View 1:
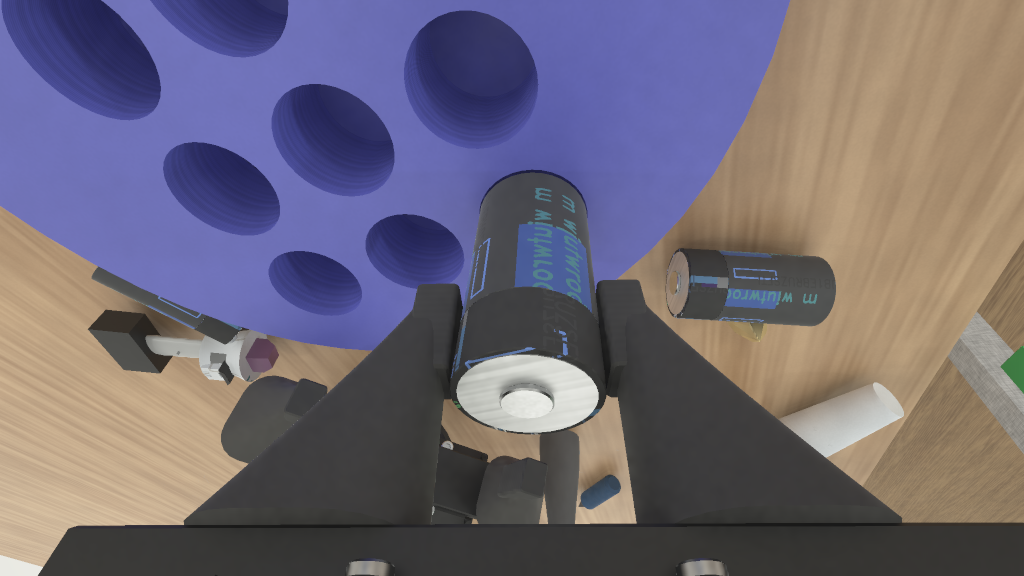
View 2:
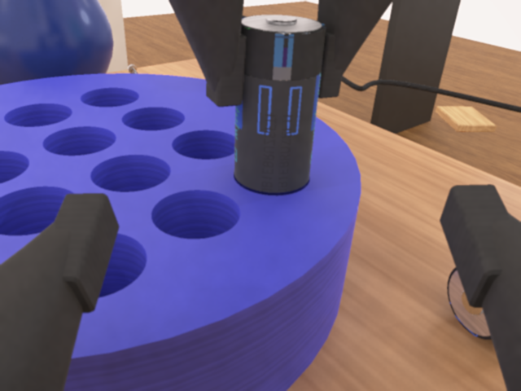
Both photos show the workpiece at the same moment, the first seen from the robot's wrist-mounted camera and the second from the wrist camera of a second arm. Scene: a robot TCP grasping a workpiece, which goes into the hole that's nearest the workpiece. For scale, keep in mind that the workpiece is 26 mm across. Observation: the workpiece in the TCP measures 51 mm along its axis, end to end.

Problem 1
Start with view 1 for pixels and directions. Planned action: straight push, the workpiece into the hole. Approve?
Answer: Yes. It's lined up and straight, so guide it straight in.
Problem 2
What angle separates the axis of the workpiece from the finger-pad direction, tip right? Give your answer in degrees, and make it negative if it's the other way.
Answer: 2
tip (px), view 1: [532, 219]
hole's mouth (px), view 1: [532, 217]
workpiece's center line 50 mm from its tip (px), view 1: [527, 398]
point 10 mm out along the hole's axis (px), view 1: [532, 243]
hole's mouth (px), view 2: [271, 175]
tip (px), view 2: [271, 174]
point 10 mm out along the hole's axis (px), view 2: [273, 149]
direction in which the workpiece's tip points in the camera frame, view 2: [-0.04, 0.86, 0.52]
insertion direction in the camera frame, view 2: [-0.05, 0.85, 0.52]
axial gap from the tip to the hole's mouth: 0.5 mm
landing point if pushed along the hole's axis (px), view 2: [271, 175]
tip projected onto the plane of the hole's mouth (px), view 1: [532, 217]
